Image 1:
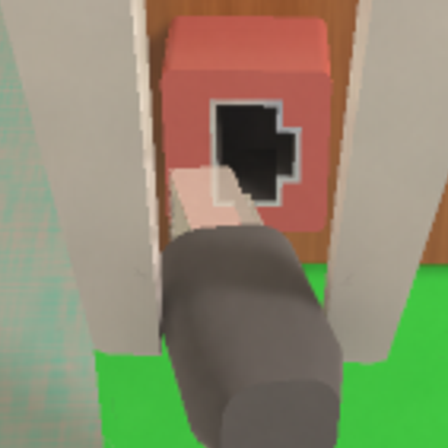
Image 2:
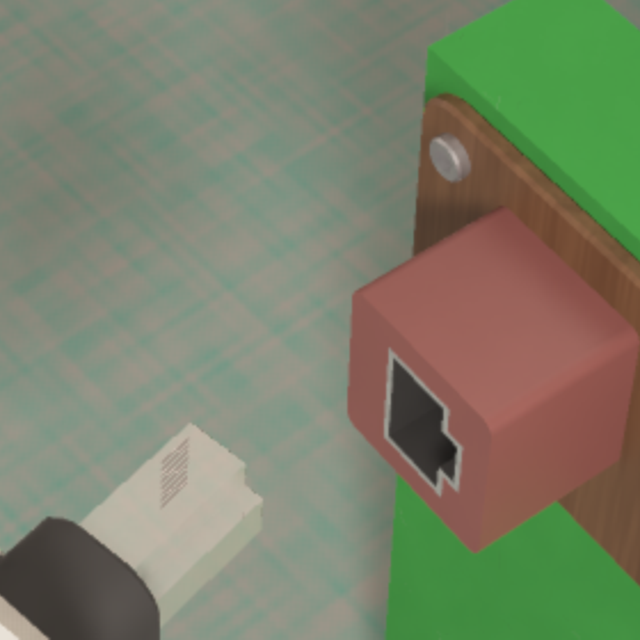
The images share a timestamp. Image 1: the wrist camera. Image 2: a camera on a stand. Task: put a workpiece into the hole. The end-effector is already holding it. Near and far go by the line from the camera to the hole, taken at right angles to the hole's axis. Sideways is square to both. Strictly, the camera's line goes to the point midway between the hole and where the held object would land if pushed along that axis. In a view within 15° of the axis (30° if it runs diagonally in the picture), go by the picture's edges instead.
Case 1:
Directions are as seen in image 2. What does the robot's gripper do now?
Swing the workpiece's tail end 11° up in the image and 6° farther from the camera, pivoting on its tip. Shift the workpiece 5.1 mm down in the image and 1.0 mm closer to the camera. Then slide it straight in.
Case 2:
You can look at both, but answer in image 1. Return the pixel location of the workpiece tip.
(199, 216)
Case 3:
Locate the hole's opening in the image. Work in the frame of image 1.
(246, 154)
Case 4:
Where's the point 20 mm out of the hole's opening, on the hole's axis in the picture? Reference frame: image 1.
(244, 234)
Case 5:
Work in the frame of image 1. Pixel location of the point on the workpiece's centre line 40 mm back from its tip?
(280, 428)
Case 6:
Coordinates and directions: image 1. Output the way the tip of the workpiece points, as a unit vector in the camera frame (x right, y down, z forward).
[-0.22, -0.65, 0.73]
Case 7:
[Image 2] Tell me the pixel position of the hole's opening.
(415, 423)
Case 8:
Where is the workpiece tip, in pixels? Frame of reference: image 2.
(218, 478)
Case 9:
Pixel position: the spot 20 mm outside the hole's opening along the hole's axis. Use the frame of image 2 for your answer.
(242, 530)
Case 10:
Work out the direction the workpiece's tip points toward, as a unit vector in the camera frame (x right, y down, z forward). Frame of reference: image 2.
[0.66, -0.53, 0.53]
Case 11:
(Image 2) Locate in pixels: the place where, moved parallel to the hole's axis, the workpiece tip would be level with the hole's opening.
(383, 378)
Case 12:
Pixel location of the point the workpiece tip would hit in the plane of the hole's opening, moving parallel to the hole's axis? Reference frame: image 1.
(205, 141)
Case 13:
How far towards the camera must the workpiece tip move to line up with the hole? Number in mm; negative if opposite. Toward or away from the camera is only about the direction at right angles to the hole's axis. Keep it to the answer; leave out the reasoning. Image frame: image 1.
-1.2
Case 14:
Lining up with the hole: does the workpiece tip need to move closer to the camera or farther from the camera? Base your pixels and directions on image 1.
Farther
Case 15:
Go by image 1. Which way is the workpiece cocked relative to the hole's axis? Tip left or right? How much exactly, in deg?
Left, 12°
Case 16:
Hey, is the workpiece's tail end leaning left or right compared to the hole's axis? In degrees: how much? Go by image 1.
Right, 12°
